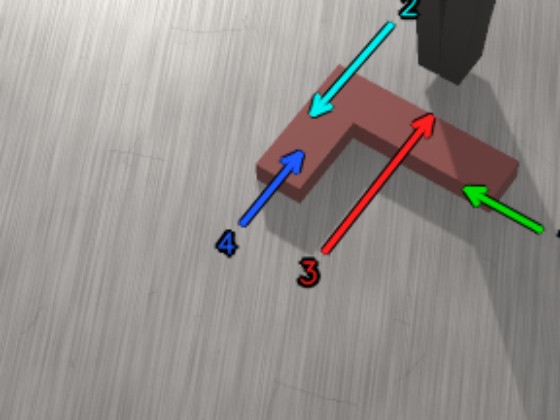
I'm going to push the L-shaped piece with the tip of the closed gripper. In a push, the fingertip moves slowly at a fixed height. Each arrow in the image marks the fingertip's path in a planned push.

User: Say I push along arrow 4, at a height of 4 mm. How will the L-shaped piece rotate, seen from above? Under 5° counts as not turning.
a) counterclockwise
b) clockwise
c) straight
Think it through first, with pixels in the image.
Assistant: The push goes from (242, 223) to (299, 154).
In the image, it goes mostly up.
The center of mass is at (380, 141).
The push's line passes left of the center of mass.
Pushing up, left of the center of mass, turns it clockwise.
Answer: b
